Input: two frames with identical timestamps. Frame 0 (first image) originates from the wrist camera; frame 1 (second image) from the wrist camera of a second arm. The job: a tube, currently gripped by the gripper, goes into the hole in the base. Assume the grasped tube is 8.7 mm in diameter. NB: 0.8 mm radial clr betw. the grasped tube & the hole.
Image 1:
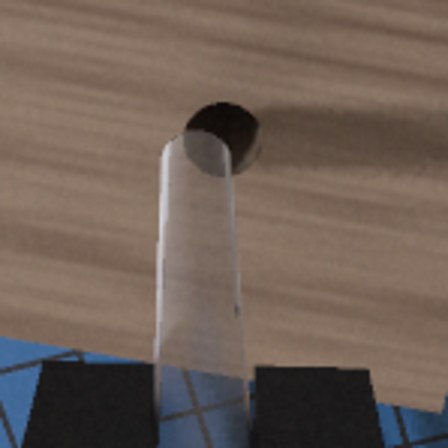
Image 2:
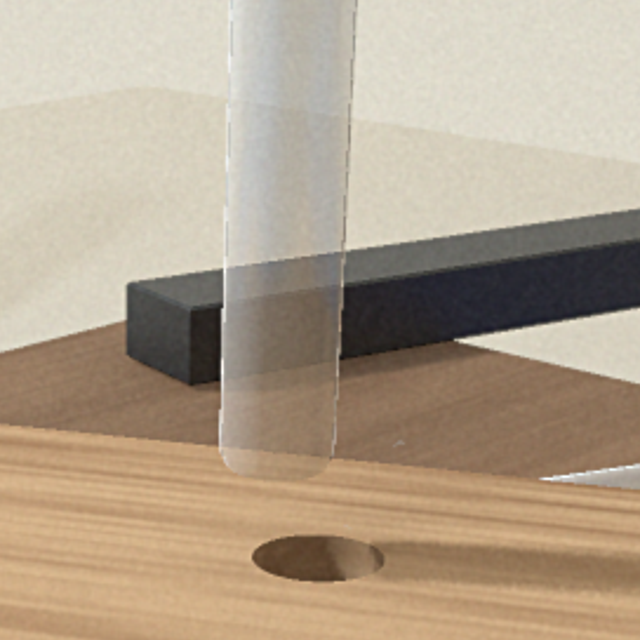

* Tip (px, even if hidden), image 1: (196, 159)
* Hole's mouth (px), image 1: (223, 140)
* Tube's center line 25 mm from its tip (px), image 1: (198, 253)
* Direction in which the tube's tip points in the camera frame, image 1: [0.02, -0.38, 0.92]
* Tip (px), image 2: (276, 462)
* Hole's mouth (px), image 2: (318, 557)
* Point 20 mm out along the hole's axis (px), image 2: (328, 298)
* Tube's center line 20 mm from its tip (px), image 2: (286, 196)
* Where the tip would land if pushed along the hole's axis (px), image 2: (273, 554)
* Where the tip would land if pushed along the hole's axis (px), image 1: (196, 138)
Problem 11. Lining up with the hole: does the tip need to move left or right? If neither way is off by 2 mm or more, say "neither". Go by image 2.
Right
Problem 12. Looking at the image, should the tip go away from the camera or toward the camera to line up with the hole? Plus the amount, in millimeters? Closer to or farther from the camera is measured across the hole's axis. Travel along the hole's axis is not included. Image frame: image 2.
0 mm
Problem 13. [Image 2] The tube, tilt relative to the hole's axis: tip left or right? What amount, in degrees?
Left, 0.6 deg
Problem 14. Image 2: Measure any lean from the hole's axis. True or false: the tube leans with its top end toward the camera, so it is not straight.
True
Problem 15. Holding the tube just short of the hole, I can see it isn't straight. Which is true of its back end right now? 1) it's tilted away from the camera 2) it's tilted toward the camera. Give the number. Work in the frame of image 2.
2
